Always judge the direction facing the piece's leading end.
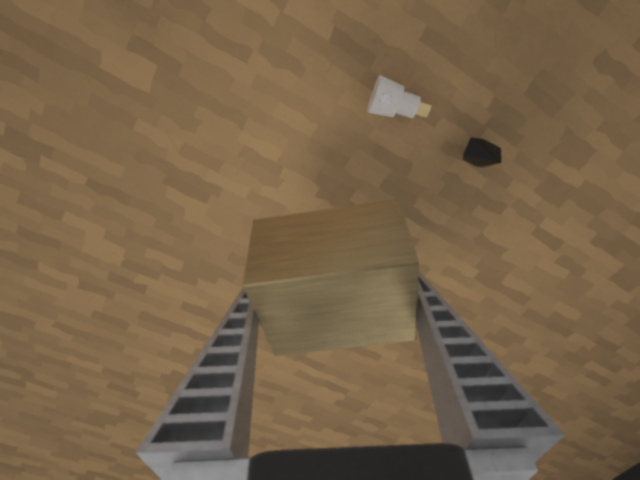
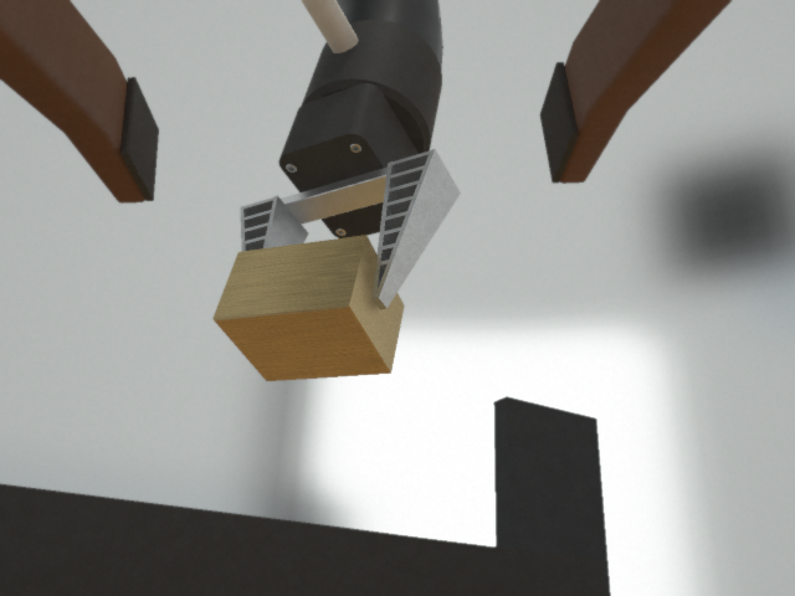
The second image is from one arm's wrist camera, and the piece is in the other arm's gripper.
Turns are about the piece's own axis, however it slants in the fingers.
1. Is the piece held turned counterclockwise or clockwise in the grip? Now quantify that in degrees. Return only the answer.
clockwise, 7.9°
